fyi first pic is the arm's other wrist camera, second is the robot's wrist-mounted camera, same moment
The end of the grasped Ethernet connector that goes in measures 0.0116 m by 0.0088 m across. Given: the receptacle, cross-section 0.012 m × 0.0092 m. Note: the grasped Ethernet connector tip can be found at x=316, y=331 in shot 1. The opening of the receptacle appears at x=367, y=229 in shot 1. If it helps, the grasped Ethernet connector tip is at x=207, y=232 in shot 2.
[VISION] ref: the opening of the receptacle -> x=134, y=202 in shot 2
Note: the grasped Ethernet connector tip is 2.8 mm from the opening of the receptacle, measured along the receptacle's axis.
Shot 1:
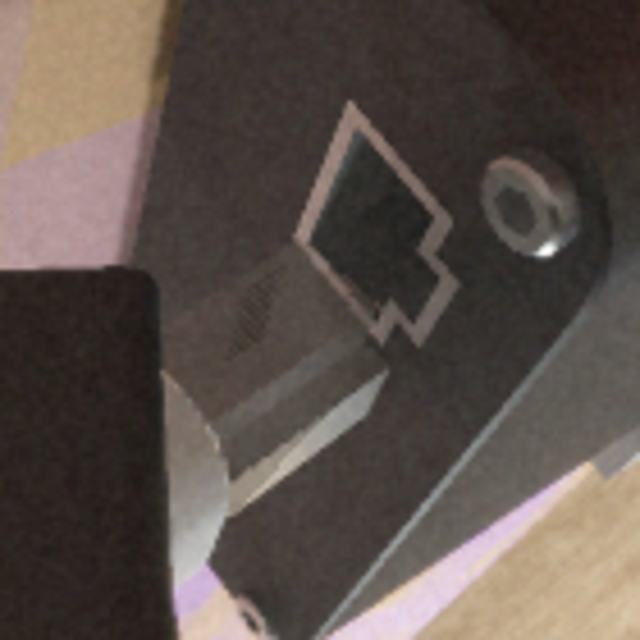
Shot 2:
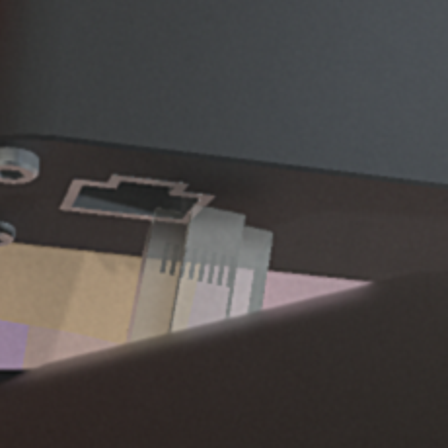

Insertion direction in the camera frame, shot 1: [0.82, -0.49, 0.31]
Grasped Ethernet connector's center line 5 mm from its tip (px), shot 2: x=200, y=277
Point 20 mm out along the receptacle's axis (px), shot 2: x=123, y=397
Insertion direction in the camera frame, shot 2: [0.07, -0.98, 0.20]
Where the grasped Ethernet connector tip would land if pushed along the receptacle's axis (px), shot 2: x=208, y=206
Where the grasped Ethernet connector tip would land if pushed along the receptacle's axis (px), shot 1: x=350, y=311
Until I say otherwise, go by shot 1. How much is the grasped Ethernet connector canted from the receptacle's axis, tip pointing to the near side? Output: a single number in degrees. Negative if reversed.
-11
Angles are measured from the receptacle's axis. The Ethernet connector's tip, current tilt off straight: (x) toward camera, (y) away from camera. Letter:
y
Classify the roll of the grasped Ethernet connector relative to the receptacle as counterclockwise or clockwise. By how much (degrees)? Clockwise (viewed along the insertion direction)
7° counterclockwise
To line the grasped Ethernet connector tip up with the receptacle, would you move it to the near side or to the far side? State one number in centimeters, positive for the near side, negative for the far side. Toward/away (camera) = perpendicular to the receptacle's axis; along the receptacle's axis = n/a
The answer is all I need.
+0.66
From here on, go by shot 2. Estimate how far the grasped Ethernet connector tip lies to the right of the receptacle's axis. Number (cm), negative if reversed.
+0.76
